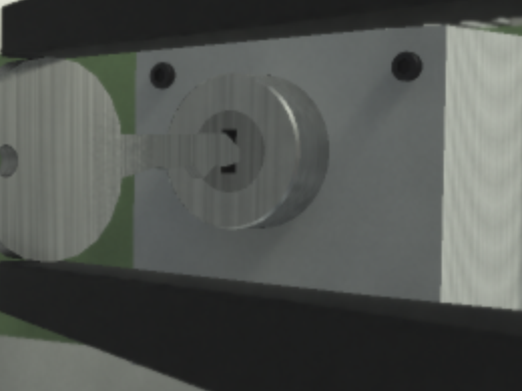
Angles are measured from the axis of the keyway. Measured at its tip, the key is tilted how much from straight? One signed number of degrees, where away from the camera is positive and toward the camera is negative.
-7°
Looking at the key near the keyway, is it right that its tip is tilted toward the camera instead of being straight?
Yes
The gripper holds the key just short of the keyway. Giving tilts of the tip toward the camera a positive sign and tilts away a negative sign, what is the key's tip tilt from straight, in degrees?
+7°
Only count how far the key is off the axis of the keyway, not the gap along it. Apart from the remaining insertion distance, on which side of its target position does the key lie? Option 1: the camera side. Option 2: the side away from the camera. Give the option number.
1
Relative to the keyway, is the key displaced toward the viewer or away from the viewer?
Toward the viewer
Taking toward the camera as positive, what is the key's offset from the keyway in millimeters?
6.4 mm
